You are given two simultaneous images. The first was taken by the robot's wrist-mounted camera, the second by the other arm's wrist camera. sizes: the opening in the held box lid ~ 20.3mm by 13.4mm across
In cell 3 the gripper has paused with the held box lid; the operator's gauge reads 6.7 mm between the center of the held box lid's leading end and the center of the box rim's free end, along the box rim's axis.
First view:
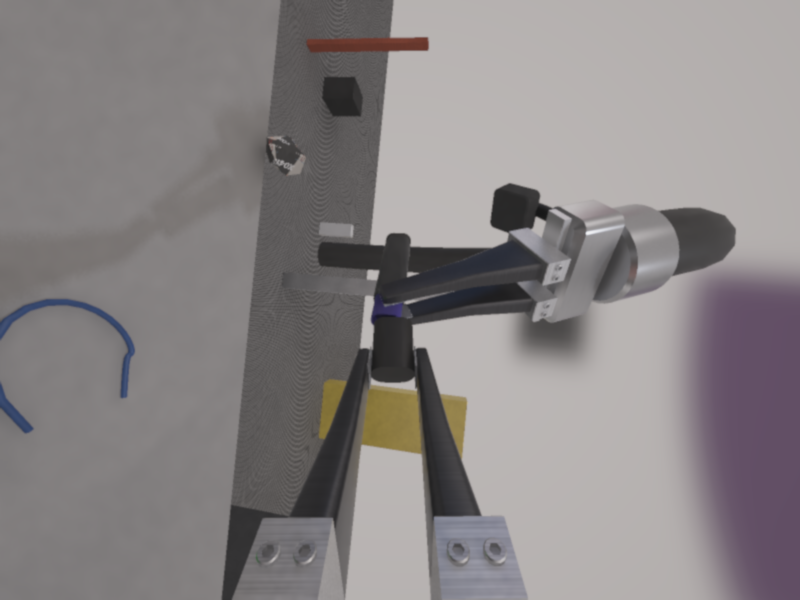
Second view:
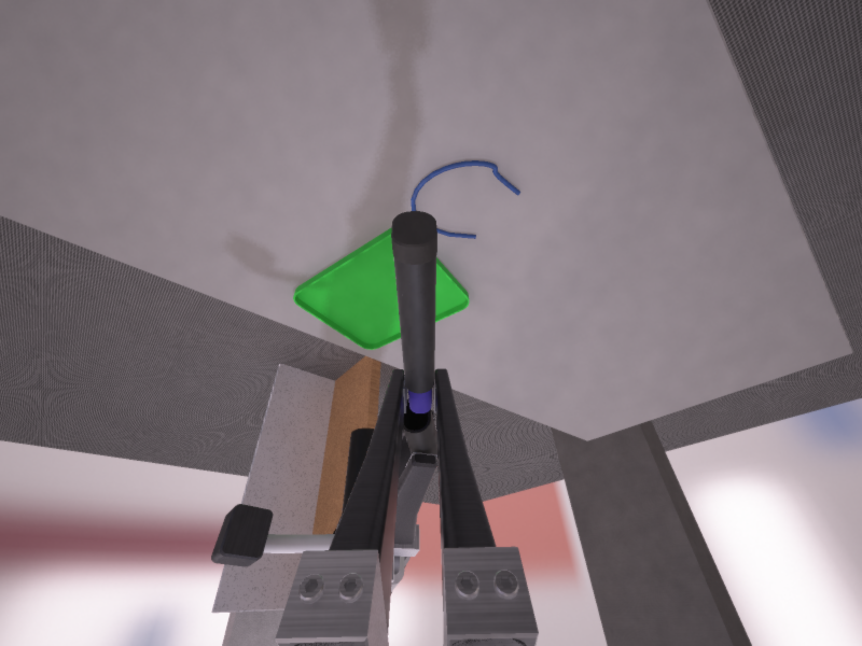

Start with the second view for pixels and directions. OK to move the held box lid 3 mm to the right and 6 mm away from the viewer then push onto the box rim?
Not yet. Swing the held box lid's rear end 8 degrees to the left and 5 degrees away from the viewer, pivoting on its leading end. Then make that move, and guide it straight on.

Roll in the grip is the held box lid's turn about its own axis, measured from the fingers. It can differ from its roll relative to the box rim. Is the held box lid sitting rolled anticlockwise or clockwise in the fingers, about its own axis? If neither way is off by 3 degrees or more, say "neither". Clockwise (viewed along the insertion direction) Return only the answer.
neither
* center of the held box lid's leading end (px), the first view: (393, 325)
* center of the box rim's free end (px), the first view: (385, 320)
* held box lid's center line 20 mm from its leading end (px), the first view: (392, 353)
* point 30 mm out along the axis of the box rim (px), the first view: (379, 357)
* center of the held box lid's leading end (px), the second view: (415, 413)
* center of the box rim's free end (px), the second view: (420, 397)
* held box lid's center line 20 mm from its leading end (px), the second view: (421, 433)
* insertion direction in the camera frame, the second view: [0.00, -0.69, -0.72]
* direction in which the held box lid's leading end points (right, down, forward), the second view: [-0.14, -0.74, -0.66]
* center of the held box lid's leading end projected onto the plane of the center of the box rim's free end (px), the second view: (415, 407)
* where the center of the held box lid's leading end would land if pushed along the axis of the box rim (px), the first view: (394, 317)

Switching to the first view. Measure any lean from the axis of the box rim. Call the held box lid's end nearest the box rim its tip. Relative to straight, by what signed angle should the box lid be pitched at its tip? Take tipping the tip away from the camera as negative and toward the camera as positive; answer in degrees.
-7°

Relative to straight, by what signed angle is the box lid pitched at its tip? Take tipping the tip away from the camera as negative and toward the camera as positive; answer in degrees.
+7°
